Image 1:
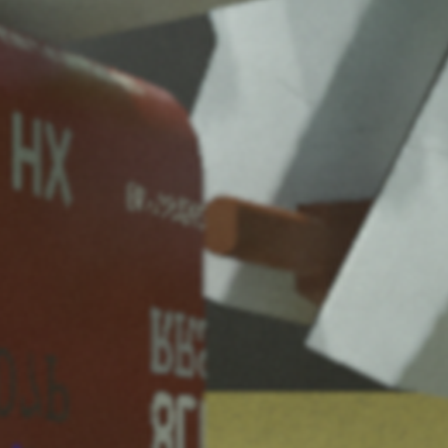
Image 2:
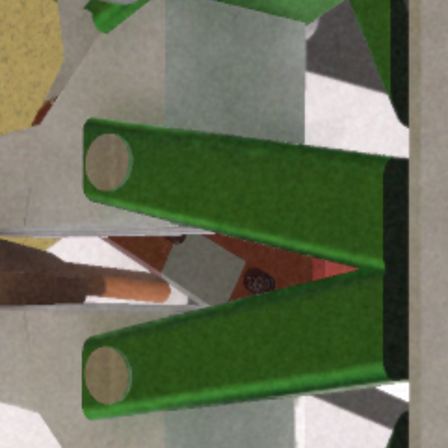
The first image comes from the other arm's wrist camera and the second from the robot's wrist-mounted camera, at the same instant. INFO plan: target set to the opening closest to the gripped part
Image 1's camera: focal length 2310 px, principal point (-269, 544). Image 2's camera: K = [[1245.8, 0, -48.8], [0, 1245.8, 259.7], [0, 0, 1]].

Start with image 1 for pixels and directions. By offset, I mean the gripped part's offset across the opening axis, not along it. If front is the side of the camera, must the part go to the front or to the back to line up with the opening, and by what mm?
To the front, 0.7 mm.

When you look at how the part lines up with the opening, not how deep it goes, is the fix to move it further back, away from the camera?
No

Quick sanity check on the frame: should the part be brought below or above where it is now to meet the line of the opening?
Below

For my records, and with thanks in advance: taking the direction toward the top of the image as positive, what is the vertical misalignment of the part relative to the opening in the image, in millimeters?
+1.6 mm

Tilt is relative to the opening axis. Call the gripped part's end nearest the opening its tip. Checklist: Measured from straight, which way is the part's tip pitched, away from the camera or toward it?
The tip is pitched 3° away from the camera.

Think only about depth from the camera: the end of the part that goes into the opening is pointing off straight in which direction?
Away from the camera
